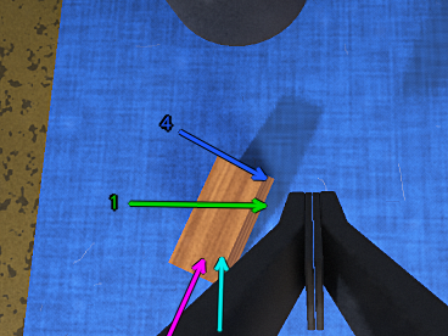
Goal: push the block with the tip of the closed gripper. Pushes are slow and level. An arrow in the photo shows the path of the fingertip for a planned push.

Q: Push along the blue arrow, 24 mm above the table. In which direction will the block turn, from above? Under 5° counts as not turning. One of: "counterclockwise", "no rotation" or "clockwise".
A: clockwise
